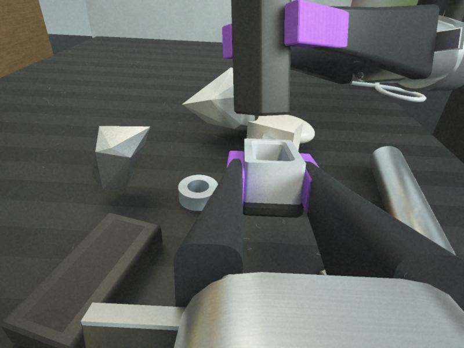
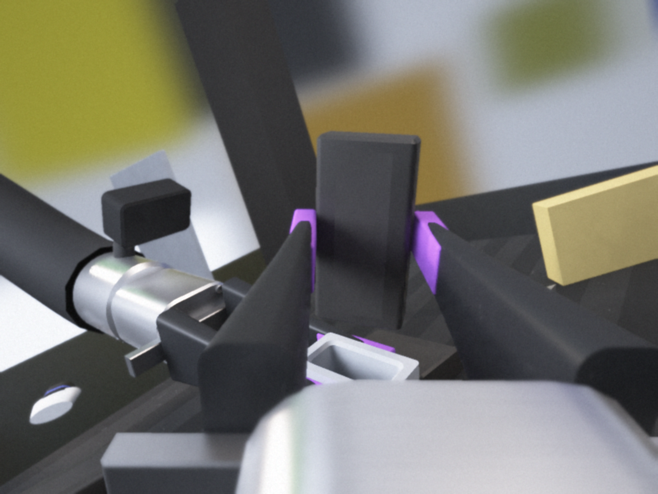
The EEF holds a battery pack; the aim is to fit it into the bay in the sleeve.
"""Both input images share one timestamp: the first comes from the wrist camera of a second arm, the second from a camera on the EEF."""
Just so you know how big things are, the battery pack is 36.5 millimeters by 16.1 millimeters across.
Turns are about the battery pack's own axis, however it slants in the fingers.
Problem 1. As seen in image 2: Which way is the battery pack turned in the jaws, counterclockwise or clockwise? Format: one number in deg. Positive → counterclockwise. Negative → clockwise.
-17.0
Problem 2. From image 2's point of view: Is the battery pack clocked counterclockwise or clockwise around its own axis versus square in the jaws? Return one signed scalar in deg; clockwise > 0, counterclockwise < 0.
17.0
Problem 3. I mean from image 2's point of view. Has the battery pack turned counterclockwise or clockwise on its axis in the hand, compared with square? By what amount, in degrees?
17.0° clockwise
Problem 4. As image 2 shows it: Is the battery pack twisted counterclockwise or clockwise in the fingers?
clockwise
